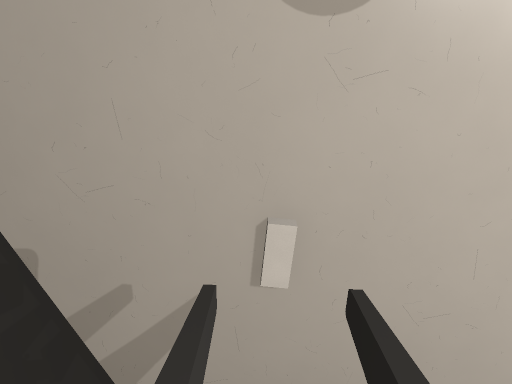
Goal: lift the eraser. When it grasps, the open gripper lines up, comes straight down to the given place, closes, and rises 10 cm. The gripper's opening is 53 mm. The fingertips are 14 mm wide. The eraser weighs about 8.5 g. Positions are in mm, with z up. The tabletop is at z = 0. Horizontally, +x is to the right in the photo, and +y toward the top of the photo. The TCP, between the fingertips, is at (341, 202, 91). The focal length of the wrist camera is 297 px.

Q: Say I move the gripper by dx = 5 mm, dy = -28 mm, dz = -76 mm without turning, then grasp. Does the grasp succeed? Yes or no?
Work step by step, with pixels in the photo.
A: Open fingertips: (242, 257) and (320, 259)
Their height above the table: 15 mm
Way in: clear.
Between the pads: nothing. They close 4 mm short of it.
Answer: No

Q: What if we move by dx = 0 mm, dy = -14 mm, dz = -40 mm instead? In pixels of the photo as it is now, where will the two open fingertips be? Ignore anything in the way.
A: (228, 269) and (324, 272)

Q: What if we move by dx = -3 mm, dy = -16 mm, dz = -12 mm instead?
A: (214, 307) and (328, 311)
